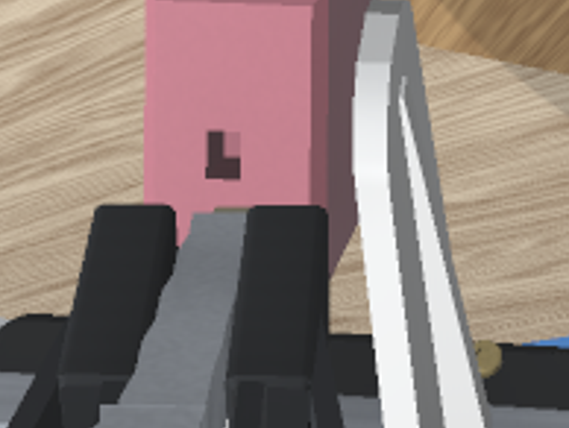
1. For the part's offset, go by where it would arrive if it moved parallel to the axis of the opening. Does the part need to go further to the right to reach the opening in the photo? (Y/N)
N
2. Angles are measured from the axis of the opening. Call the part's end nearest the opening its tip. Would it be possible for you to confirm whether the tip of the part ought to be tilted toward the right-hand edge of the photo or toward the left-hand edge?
It ought to be tilted toward the right-hand edge.
